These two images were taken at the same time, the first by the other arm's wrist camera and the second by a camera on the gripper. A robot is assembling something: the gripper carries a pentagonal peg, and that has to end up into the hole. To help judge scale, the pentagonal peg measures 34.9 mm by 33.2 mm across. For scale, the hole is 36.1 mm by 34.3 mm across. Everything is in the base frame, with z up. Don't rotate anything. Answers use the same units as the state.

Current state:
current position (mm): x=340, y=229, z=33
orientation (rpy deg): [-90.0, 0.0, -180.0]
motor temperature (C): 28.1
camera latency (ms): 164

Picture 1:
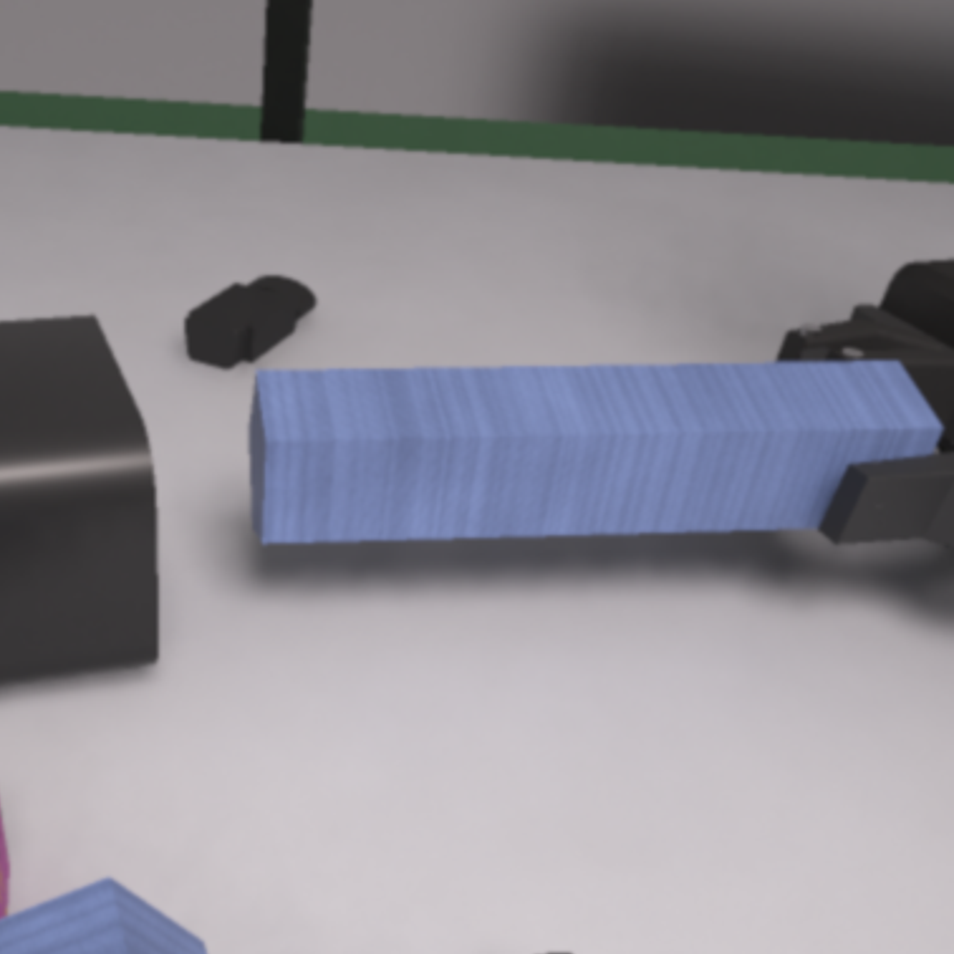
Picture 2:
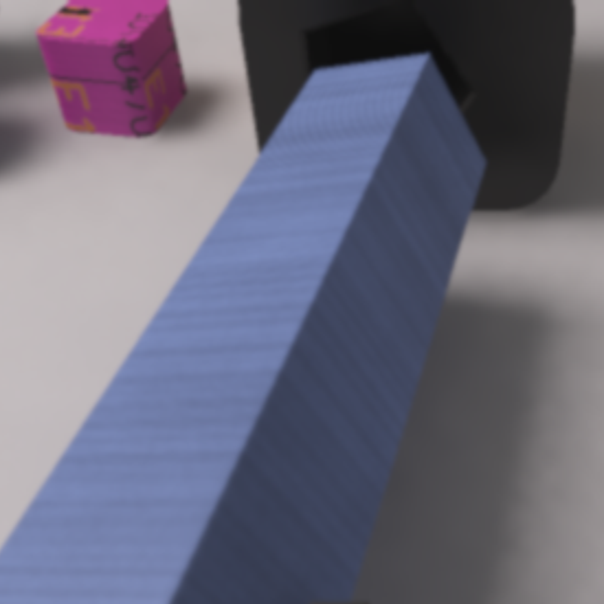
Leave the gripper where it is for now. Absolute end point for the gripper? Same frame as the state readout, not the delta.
x=340, y=229, z=33
